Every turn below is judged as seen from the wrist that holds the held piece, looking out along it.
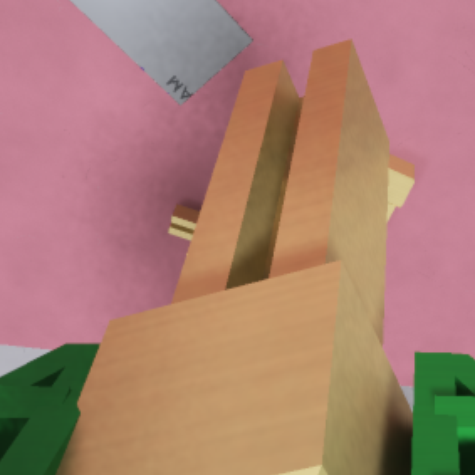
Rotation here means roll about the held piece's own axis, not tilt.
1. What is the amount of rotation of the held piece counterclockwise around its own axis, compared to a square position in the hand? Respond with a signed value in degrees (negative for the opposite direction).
19
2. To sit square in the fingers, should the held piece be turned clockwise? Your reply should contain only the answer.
yes
